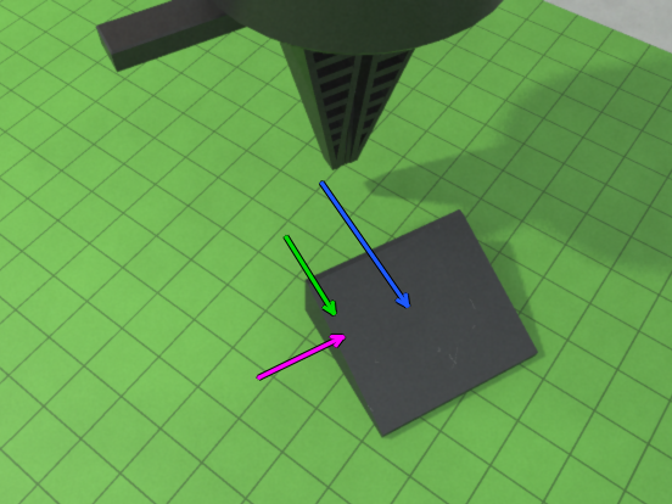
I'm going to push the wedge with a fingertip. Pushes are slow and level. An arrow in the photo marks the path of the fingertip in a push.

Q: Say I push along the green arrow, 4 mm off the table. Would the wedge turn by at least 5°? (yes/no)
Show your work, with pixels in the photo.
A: The push goes from (286, 237) to (333, 313).
In the photo, it goes mostly down.
The center of mass is at (410, 307). Projected to the push's height, it's at (409, 311).
The push's line passes left of the center of mass.
Pushing down, left of the center of mass, turns it counterclockwise.
Answer: yes
